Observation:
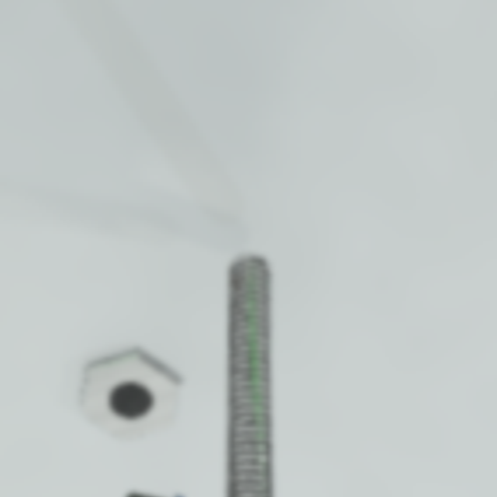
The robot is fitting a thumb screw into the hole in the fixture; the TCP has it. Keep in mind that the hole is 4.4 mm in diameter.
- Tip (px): (249, 268)
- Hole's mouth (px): (130, 400)
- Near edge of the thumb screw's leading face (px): (250, 251)
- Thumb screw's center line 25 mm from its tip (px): (249, 455)
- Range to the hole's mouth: 19.1 cm
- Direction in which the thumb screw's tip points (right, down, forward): [0.07, -0.67, 0.74]
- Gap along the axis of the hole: 3 mm
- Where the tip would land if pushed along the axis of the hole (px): (249, 253)
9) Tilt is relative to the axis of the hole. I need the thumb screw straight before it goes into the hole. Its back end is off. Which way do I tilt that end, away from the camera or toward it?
Toward the camera.
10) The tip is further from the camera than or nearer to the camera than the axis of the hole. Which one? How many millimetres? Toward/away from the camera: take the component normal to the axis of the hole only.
Nearer, 16 mm
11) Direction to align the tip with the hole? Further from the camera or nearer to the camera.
Further
